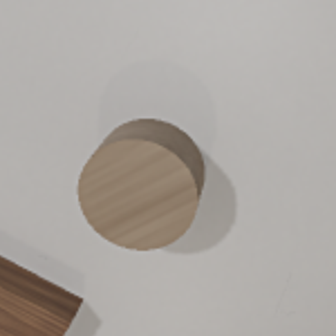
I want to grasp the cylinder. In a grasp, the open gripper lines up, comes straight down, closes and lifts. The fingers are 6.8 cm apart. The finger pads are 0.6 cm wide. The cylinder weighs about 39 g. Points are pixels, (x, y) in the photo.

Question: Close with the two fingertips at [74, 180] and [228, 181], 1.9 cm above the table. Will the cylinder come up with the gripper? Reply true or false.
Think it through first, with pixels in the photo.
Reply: Way in: clear.
The fingers overlap it by 1.2 cm from their tips.
Width at the pads: 5.0 cm
Once gripped, the pads press on it head-on.
Weight: about 39 g
Center of mass: [144, 183], 0.3 cm horizontally from the middle of where it's gripped
The pads can hold that.
Answer: true
